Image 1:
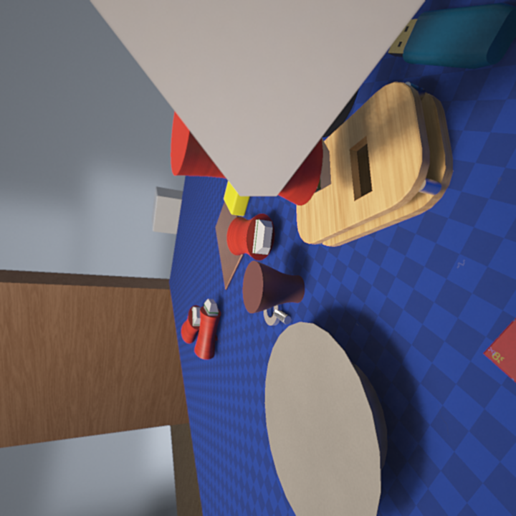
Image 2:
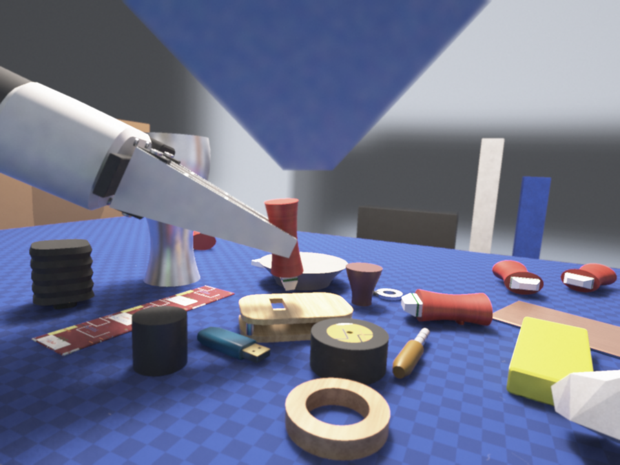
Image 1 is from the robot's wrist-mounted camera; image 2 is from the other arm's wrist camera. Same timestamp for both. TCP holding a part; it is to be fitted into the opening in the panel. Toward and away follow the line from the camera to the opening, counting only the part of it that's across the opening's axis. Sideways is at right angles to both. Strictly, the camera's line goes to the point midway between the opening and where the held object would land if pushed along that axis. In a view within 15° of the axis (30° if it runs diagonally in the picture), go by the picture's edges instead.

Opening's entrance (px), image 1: (360, 168)
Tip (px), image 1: (325, 170)
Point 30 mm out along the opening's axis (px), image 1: (298, 152)
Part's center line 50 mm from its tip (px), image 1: (216, 133)
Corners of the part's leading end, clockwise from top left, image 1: (319, 157), (329, 151), (331, 184), (321, 189)
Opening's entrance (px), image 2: (278, 303)
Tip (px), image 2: (288, 286)
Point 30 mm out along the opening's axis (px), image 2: (279, 263)
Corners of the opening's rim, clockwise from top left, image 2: (268, 298), (282, 297), (288, 309), (273, 310)
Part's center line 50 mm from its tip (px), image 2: (282, 218)
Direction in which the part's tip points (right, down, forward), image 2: [0.07, 0.98, 0.19]
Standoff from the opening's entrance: 13 mm
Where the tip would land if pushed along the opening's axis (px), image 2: (287, 303)
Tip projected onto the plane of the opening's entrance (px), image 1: (348, 176)

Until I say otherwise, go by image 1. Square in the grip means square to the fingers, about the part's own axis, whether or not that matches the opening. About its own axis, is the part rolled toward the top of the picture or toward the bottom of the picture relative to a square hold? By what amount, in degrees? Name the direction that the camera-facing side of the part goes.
0 deg

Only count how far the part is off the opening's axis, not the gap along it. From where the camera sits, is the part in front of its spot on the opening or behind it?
behind

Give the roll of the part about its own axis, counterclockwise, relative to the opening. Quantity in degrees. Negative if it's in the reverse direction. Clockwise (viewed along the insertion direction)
-2

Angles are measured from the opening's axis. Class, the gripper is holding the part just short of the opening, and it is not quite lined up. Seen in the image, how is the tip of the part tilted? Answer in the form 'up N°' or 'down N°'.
down 4°

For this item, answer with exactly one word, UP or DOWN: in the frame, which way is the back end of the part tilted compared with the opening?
UP

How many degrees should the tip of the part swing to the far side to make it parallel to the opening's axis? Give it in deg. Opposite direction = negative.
-6

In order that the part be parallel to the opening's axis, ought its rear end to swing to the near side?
No

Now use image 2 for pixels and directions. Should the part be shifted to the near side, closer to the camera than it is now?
Yes

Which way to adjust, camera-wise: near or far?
Near.
